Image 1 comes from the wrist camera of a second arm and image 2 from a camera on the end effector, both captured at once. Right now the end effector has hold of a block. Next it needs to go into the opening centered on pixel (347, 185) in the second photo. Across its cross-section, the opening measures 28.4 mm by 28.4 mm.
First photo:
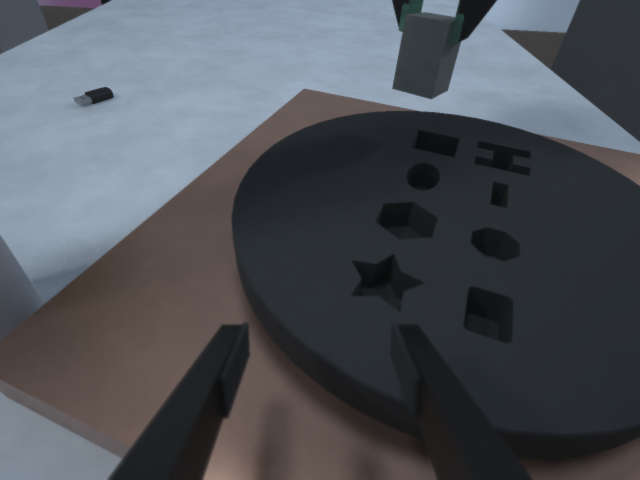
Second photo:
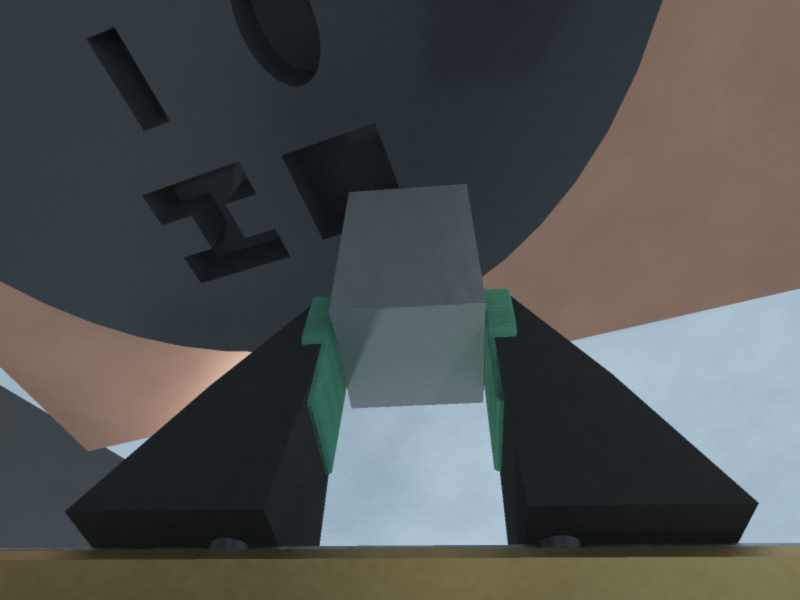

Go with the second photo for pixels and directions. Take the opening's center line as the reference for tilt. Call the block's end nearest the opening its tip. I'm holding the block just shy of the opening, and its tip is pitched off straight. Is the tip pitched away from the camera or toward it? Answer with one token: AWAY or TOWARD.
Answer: TOWARD
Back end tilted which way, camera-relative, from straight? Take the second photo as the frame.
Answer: Away from the camera.
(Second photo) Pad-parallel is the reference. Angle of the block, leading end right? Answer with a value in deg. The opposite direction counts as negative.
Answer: -1
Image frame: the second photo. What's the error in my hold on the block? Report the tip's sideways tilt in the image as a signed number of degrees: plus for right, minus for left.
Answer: -3°
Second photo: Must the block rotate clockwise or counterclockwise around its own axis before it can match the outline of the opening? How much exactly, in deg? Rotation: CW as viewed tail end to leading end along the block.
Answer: counterclockwise, 15°
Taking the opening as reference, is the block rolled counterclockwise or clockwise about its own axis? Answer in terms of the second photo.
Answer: clockwise
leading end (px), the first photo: (420, 89)
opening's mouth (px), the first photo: (435, 142)
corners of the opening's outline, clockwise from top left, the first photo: (418, 129), (459, 138), (454, 157), (410, 147)
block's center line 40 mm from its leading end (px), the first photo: (436, 19)
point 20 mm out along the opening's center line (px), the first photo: (443, 114)
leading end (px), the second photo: (411, 237)
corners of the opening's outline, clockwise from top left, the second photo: (281, 155), (375, 122), (409, 213), (322, 239)
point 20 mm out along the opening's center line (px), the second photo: (337, 216)
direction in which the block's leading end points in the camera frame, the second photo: [0.01, -0.66, 0.75]
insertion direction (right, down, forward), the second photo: [0.04, -0.59, 0.81]
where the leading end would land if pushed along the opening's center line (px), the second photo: (414, 186)
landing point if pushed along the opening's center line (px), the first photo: (410, 133)
